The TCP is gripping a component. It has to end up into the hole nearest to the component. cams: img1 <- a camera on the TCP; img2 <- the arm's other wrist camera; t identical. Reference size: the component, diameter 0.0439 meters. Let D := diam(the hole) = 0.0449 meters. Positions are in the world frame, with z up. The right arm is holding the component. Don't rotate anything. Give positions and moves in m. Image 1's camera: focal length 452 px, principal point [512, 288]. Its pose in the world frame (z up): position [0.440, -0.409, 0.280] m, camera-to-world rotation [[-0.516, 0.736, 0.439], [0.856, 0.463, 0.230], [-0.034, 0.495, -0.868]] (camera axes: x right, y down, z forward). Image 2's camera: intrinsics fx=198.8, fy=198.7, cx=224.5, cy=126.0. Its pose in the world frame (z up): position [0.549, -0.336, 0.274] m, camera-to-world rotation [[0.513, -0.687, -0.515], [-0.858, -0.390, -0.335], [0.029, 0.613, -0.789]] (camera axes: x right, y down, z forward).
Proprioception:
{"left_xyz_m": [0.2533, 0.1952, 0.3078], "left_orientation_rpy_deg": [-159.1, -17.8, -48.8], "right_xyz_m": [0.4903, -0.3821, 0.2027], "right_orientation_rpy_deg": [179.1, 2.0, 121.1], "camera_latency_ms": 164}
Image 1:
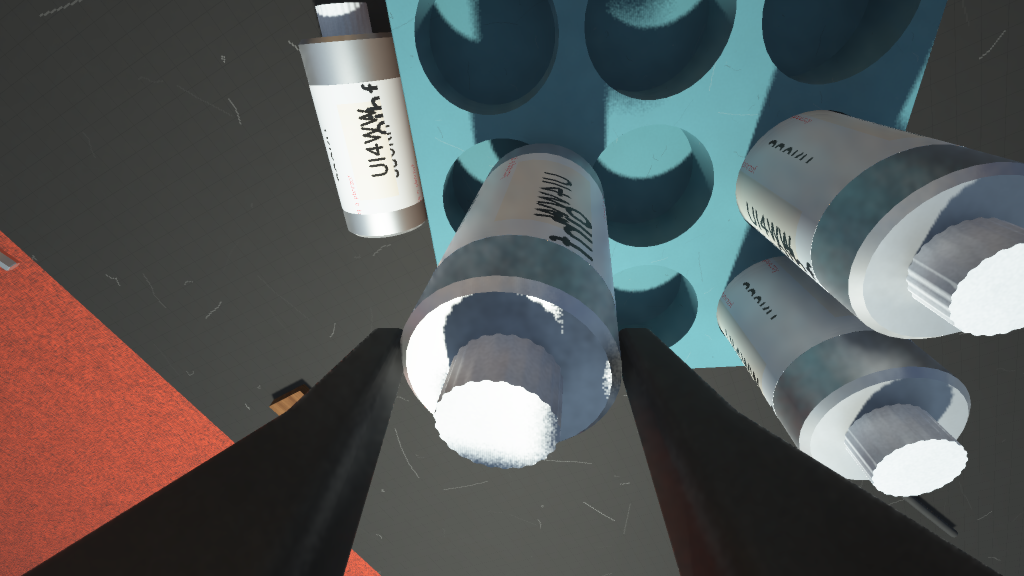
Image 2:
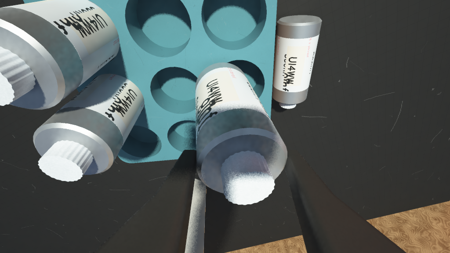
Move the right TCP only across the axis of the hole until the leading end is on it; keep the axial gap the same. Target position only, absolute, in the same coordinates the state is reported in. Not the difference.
[0.4978, -0.3942, 0.2027]
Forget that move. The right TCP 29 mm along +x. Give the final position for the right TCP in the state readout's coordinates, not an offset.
[0.5193, -0.3821, 0.2027]
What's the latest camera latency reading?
164 ms
